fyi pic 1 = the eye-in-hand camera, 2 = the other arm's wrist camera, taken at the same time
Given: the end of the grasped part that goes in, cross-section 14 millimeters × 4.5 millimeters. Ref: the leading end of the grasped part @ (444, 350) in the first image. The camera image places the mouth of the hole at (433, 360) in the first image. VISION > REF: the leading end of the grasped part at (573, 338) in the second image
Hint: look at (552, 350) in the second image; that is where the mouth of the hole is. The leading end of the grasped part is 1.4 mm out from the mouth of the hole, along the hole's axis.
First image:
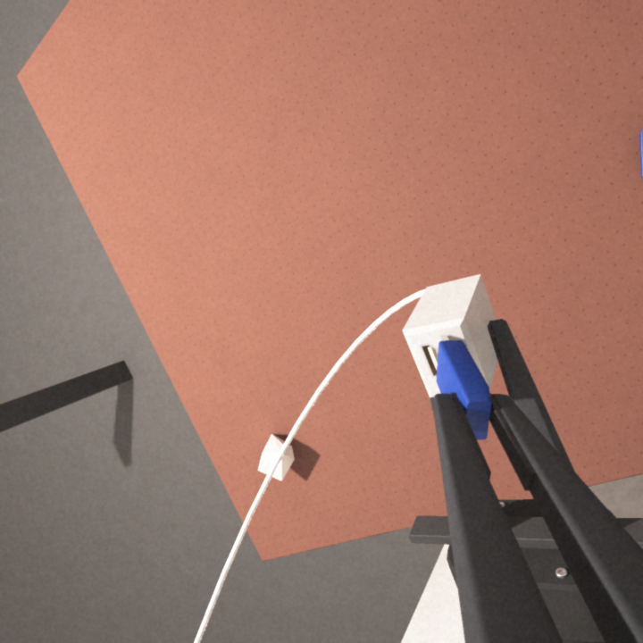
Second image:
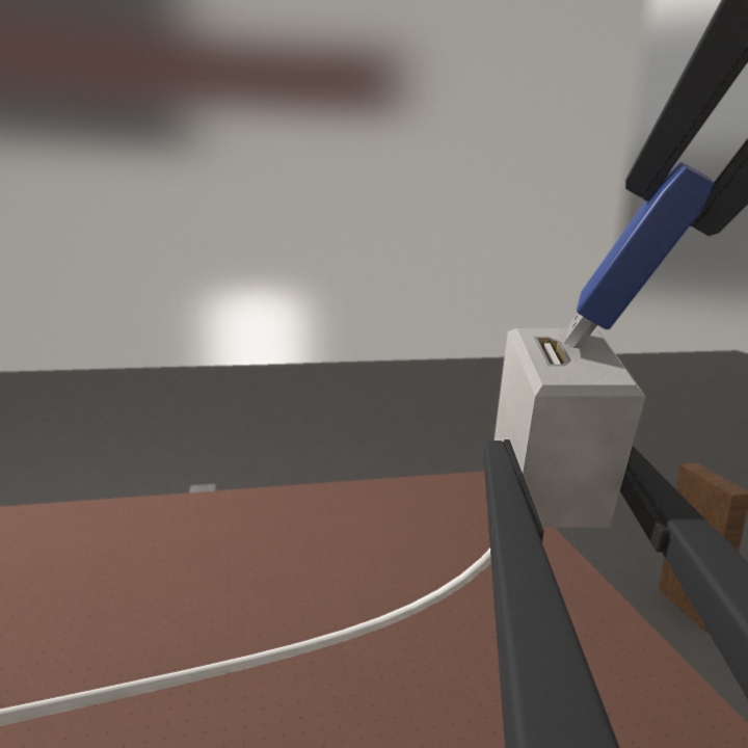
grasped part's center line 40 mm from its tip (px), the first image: (470, 407)
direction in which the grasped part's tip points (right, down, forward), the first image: [-0.01, -0.41, 0.91]
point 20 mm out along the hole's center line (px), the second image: (565, 278)
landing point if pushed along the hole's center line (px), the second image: (572, 342)
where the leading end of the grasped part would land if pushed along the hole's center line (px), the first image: (444, 348)

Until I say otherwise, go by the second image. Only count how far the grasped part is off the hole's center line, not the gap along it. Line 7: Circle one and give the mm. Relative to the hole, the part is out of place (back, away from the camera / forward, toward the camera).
Back, away from the camera, 6.2 mm

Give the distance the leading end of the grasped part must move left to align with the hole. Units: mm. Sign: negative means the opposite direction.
4.6

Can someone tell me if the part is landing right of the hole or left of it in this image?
It's landing right of it.

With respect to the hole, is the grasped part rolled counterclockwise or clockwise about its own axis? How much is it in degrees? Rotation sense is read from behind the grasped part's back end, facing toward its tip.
clockwise, 22°

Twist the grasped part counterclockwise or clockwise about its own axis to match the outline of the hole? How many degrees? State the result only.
counterclockwise, 22°
